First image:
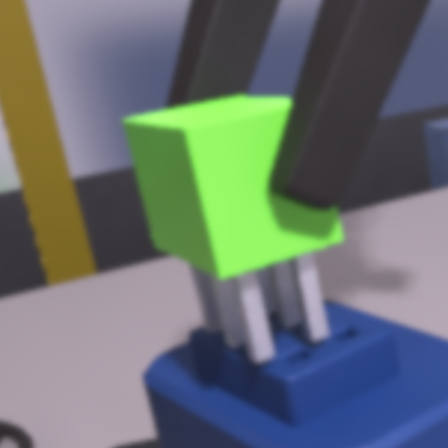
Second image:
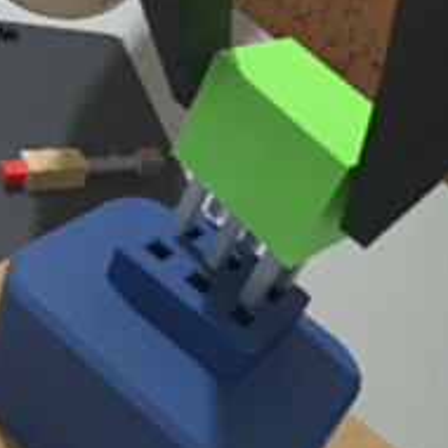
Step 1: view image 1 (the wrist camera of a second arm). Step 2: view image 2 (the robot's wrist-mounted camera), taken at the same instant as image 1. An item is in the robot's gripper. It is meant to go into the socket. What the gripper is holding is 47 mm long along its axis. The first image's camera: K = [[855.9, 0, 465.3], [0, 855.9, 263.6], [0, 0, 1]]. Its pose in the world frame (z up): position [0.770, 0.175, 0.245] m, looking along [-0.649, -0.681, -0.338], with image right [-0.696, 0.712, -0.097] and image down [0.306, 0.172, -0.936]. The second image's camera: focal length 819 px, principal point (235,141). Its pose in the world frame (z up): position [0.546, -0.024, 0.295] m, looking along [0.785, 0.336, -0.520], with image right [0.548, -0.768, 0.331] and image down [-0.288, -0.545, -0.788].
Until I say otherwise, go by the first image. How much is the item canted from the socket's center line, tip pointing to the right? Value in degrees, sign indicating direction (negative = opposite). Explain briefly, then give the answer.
Tip at (265,332)
30 mm back along its center line: (233,193)
If it were straight, that would be at (238,194)
The difference has a component of 4.6 px to the left
At about 5.22 px/mm, that's 4.6 / 5.22 = 0.9 mm
Its tail end leans asin(0.9 / 30) = 2° that way, so its tip points to the right
So: 2

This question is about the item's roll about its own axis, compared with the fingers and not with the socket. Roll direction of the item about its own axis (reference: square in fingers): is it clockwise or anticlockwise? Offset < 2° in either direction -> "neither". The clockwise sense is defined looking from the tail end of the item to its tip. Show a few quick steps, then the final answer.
Across its tip, its midline runs from (230,345) to (298,320)
Square in the fingers, that would run from (232,346) to (295,319)
So it's rolled about 8° clockwise
So: clockwise

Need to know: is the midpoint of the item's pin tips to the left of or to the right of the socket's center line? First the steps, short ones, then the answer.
Tip at (265,332), socket at (287,330)
Gap along the axis ≈ 1.7 mm
Pushed straight in, it lands at (266,339)
Its miss has a component of 22.8 px to the left
Scale that way ≈ 4.85 px/mm
Offset = 22.8 / 4.85 = 4.7 mm
So: left

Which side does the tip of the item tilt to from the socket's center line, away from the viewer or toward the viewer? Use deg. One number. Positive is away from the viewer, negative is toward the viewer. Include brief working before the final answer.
If it were straight, the item would be seen about 68° from end-on
It's seen about 70° from end-on
Its tail end leans 70 - 68 = 2° away from the viewer, so its tip points toward the viewer
So: -2

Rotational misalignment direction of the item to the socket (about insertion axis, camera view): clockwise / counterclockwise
clockwise

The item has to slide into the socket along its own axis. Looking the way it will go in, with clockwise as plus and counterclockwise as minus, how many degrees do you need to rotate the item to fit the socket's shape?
-8°

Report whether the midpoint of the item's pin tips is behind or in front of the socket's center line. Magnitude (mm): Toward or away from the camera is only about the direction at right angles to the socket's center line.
2.9 mm in front

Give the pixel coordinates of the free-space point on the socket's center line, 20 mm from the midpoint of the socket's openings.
(271,241)

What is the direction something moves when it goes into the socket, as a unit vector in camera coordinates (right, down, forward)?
[0.10, 0.94, 0.34]

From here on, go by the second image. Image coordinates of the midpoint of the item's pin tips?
(231,254)

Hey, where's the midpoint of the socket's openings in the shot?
(216,269)

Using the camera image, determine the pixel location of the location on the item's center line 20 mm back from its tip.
(265,191)

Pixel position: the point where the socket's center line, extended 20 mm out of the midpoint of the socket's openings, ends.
(246,204)

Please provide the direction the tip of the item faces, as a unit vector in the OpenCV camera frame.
[-0.37, 0.76, 0.53]

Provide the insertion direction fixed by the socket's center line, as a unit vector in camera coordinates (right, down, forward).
[-0.33, 0.79, 0.52]

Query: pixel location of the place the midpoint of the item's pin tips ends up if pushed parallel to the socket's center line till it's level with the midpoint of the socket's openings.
(229,259)
